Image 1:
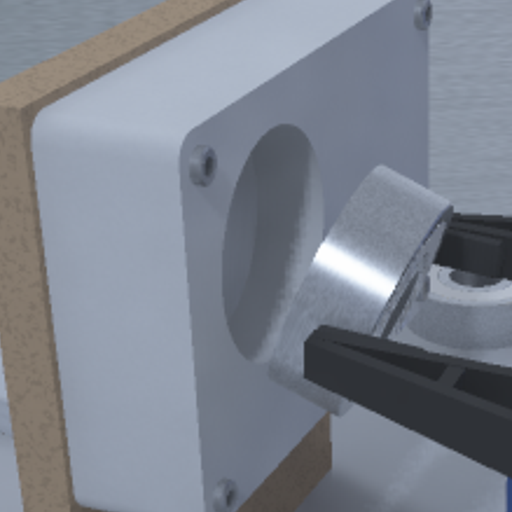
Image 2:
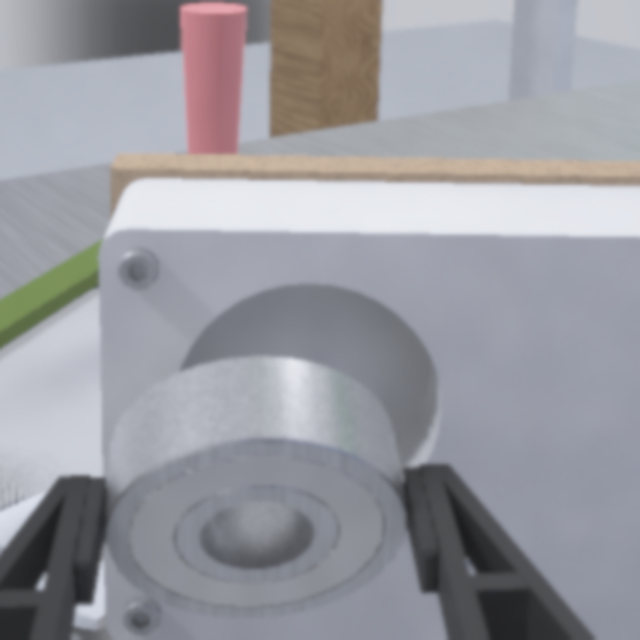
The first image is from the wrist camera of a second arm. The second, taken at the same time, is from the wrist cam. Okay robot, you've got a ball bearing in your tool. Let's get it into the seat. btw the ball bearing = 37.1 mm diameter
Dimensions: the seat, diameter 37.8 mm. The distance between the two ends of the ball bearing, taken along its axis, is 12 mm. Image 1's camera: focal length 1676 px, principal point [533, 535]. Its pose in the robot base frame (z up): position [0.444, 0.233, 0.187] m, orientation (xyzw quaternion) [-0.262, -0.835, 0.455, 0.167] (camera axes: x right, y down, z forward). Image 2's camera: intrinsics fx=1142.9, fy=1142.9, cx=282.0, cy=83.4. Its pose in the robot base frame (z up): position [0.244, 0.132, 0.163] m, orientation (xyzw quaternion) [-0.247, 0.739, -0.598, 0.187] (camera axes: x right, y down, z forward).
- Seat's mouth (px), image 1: [275, 245]
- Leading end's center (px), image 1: [327, 273]
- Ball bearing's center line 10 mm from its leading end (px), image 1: [384, 304]
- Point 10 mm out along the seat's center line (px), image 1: [334, 254]
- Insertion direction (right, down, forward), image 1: [-0.95, -0.19, 0.23]
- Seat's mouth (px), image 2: [307, 409]
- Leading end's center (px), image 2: [253, 452]
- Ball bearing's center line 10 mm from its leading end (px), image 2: [256, 520]
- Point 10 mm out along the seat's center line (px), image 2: [309, 446]
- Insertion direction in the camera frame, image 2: [-0.01, -0.21, 0.98]
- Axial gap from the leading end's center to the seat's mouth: 12.0 mm
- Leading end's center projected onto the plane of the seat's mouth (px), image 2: [255, 407]
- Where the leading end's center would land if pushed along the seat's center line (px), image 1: [255, 261]
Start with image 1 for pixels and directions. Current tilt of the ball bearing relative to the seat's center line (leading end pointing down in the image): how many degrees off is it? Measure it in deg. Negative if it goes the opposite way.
-19.0
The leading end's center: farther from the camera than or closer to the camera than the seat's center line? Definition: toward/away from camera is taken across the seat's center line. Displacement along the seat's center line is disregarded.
Closer
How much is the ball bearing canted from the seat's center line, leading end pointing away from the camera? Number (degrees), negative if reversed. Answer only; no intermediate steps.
-13.4
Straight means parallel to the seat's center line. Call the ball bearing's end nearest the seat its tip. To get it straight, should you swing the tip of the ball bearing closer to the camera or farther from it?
farther
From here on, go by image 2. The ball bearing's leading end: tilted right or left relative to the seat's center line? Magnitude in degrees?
2.9 degrees left
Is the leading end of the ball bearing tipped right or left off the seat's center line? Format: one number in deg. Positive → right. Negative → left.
-2.9
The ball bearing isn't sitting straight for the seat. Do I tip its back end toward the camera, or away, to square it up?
Toward
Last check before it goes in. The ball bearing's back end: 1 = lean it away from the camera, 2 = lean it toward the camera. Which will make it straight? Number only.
2
